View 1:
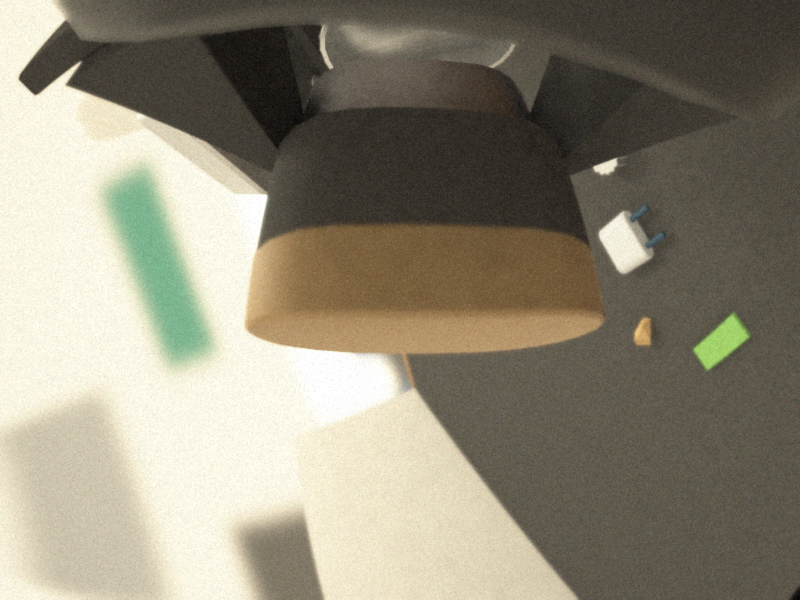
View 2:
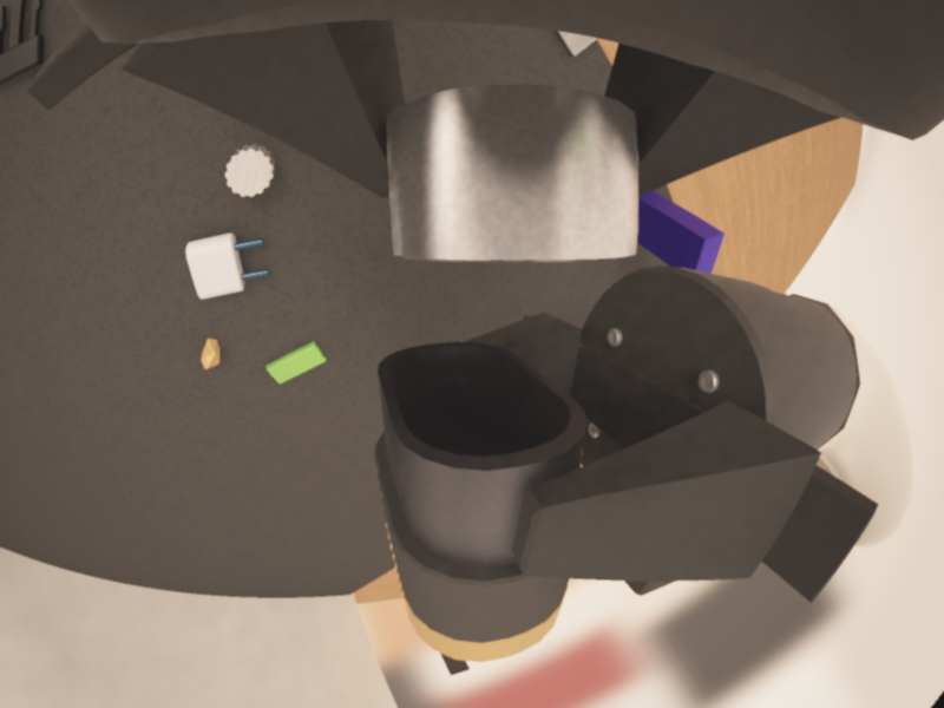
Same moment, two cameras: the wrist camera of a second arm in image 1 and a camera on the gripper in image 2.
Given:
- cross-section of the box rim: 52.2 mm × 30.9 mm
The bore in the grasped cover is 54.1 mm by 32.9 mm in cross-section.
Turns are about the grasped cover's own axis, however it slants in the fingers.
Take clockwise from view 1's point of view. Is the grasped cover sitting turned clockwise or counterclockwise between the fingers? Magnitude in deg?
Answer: 0°
